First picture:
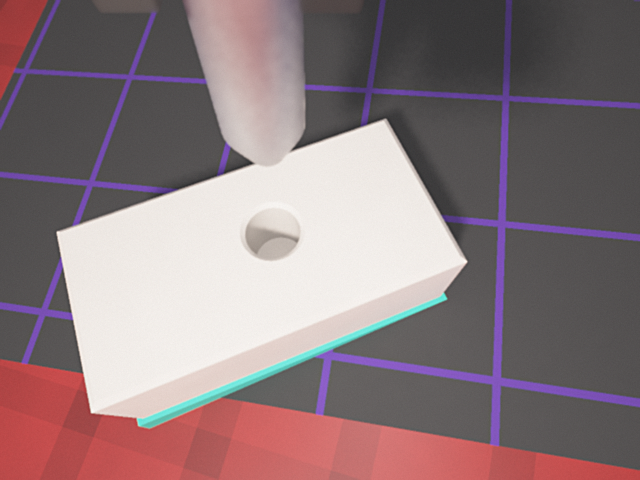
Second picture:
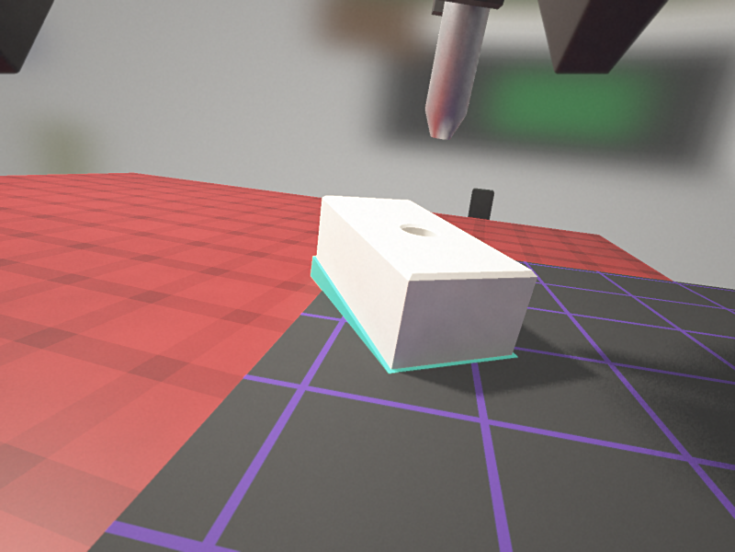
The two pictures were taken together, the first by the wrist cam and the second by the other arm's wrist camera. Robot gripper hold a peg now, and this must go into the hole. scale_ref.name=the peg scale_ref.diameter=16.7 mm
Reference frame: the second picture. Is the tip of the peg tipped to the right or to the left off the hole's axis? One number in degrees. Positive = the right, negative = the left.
-0.4

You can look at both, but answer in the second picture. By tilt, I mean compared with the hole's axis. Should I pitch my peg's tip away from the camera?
No.

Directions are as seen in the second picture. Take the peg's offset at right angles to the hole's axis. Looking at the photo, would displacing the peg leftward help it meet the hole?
Yes

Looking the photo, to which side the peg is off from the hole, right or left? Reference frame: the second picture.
Right

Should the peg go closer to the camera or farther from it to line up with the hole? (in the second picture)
Farther
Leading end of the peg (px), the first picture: (267, 151)
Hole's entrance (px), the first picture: (272, 230)
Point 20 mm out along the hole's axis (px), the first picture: (263, 198)
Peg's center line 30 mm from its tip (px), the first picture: (250, 41)
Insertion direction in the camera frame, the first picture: [0.01, 0.39, 0.92]
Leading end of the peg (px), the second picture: (440, 137)
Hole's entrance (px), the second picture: (420, 230)
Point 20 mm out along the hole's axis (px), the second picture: (428, 186)
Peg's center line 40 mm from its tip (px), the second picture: (463, 26)
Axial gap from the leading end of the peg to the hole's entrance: 41.0 mm
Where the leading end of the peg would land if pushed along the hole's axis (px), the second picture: (421, 232)
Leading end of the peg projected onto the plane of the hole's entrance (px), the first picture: (284, 229)

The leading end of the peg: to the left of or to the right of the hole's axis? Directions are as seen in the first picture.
Right

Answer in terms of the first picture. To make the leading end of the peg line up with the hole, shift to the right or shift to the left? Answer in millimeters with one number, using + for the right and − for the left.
-3.6
